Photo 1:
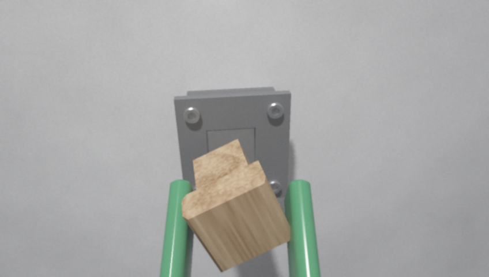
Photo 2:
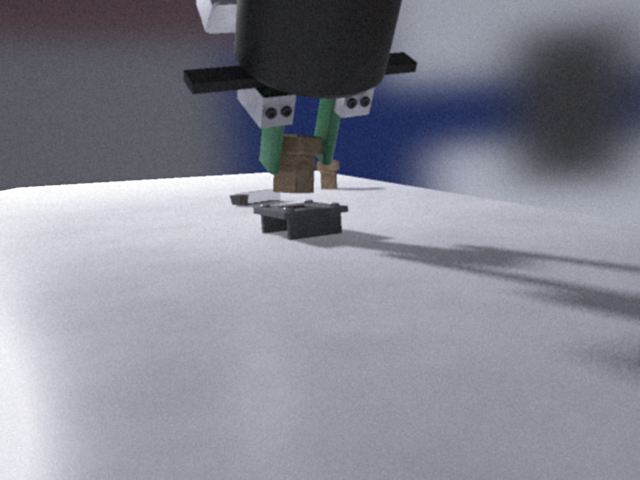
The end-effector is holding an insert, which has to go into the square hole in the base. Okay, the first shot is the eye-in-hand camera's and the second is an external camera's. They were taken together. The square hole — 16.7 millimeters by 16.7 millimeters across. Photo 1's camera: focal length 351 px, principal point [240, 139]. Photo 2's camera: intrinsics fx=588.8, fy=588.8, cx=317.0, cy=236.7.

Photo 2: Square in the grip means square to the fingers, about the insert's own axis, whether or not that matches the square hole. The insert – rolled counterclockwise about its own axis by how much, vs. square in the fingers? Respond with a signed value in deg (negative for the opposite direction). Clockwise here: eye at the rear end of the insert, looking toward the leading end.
23.7
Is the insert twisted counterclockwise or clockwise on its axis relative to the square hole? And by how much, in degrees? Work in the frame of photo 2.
counterclockwise, 22.3°
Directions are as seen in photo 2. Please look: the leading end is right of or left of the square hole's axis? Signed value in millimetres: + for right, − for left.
-1.7
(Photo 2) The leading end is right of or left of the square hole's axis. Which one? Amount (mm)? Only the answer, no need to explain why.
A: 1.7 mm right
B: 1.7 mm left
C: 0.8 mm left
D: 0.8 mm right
B
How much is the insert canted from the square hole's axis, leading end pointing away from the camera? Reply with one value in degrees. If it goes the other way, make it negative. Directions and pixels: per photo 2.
-1.6
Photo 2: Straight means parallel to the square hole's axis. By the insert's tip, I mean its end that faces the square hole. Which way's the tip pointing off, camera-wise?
Toward the camera.
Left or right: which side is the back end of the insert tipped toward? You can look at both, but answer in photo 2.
Right
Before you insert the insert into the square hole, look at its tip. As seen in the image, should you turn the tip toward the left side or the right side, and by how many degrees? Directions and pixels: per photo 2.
The right side, 5.0 degrees
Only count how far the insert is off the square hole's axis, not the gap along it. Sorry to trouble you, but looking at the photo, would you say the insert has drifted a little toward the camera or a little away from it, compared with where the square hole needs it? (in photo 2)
toward
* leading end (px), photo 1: [225, 168]
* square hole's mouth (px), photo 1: [232, 151]
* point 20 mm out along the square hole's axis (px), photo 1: [236, 181]
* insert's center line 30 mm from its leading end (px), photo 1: [241, 227]
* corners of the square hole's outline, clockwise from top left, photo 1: [207, 131], [255, 128], [255, 170], [210, 173]
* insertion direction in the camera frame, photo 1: [-0.09, -0.43, 0.90]
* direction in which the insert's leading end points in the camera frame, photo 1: [-0.18, -0.43, 0.88]
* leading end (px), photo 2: [293, 192]
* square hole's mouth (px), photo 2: [297, 206]
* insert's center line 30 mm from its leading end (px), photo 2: [294, 137]
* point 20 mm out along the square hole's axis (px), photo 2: [295, 171]
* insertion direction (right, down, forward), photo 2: [0.05, 0.99, 0.15]
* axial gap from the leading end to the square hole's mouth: 8.3 mm
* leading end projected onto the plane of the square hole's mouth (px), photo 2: [294, 207]
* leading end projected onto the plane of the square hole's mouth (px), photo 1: [224, 156]
